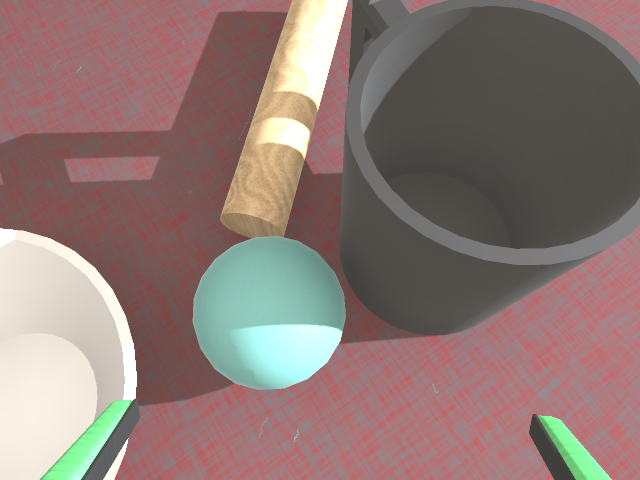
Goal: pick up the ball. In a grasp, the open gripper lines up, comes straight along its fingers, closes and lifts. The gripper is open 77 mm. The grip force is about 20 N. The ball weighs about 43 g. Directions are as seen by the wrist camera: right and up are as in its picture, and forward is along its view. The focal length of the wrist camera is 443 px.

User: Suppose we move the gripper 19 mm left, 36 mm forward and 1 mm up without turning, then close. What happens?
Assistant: The fingers miss it, and close on air.

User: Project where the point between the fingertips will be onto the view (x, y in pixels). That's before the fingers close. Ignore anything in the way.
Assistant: [258, 362]
